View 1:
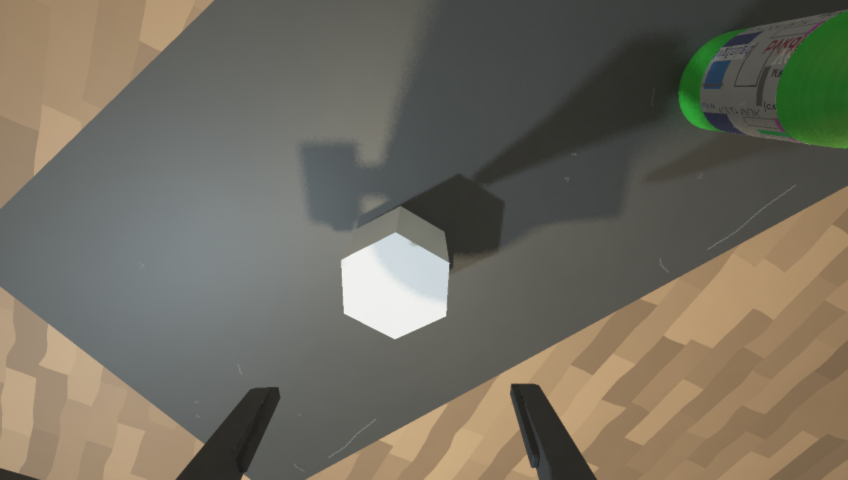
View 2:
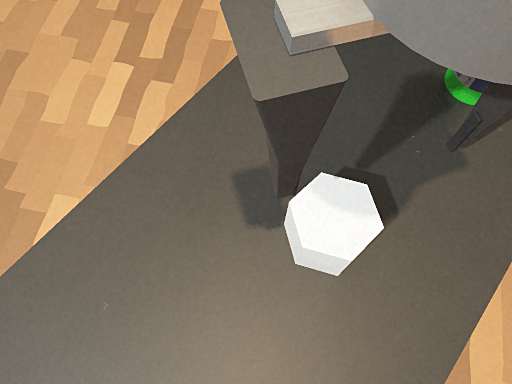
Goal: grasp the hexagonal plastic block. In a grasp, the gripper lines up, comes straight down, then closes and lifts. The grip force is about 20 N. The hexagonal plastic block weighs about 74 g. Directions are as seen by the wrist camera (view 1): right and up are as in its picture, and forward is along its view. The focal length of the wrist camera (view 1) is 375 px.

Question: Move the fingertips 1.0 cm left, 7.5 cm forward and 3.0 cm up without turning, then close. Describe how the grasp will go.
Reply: It's held firmly, and lifts cleanly.

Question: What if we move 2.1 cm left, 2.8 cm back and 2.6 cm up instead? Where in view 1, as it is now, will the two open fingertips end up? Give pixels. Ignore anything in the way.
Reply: (146, 331) and (448, 327)

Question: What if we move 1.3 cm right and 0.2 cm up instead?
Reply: (319, 386) and (549, 383)
